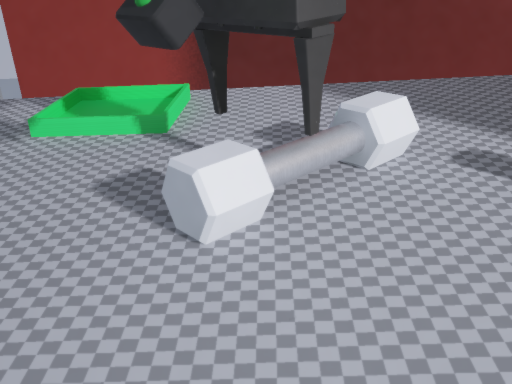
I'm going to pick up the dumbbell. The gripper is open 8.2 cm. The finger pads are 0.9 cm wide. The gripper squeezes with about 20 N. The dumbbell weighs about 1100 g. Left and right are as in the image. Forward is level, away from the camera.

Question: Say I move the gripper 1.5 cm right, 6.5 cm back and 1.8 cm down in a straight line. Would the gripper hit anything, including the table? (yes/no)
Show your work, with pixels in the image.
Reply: Path of the gripper's tip: (263, 122) to (290, 182)
Height above the table: 4.0 cm to 2.2 cm
Nothing is in the way.
Answer: no
